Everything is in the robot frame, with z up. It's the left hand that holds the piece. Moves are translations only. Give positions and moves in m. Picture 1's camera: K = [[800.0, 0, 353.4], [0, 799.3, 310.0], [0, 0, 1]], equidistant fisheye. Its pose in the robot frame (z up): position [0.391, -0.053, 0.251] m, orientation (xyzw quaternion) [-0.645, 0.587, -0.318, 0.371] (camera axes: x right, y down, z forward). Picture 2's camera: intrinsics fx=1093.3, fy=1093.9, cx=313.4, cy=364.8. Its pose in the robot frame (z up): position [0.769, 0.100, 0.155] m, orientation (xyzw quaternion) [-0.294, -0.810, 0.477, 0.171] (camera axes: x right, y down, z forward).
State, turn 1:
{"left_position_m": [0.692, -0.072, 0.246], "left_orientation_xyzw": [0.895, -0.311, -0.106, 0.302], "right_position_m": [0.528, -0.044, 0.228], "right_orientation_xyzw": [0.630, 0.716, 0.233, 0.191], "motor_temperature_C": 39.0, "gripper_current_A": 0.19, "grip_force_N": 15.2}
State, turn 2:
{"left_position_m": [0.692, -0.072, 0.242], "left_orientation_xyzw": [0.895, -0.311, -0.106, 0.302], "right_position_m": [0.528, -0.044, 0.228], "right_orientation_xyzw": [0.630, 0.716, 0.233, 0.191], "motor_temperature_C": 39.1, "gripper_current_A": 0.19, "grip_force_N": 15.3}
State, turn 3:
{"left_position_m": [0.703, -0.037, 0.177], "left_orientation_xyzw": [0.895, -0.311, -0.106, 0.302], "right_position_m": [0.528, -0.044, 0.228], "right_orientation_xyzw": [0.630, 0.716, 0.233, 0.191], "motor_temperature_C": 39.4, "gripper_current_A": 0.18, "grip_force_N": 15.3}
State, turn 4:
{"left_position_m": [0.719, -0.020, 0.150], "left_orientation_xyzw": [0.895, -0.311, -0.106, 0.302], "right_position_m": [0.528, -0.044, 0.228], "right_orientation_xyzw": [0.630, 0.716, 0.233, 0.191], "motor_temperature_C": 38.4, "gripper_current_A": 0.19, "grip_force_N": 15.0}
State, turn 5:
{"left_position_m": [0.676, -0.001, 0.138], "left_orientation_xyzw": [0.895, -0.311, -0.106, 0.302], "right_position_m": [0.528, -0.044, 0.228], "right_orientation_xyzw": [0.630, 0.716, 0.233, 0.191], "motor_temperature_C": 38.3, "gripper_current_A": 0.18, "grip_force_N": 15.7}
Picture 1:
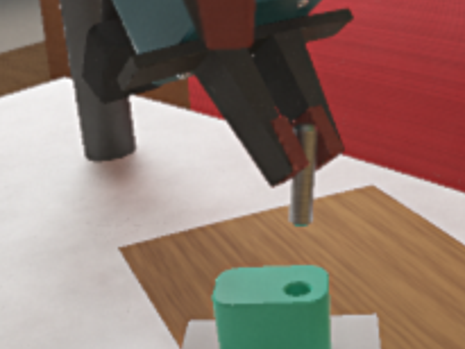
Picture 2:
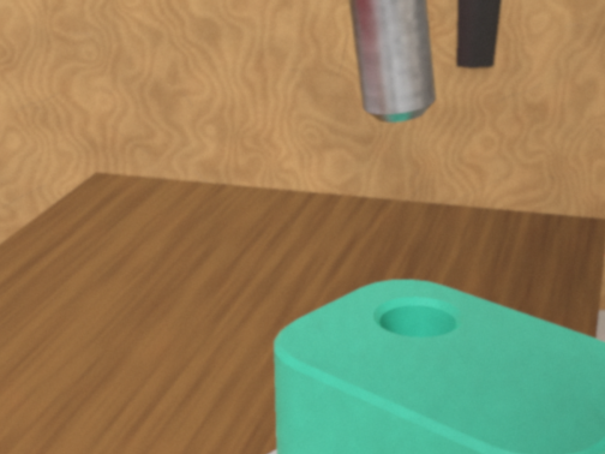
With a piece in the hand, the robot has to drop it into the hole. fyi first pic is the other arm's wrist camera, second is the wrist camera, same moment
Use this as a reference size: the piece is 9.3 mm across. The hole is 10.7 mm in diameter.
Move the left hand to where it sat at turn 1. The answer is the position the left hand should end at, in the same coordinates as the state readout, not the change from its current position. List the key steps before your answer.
Now at [0.676, -0.001, 0.138]
Move by [0.016, -0.071, 0.108]
x: 0.676 + 0.016 = 0.692
y: -0.001 - 0.071 = -0.072
z: 0.138 + 0.108 = 0.246
Answer: [0.692, -0.072, 0.246]

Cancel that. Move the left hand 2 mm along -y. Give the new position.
[0.676, -0.003, 0.138]
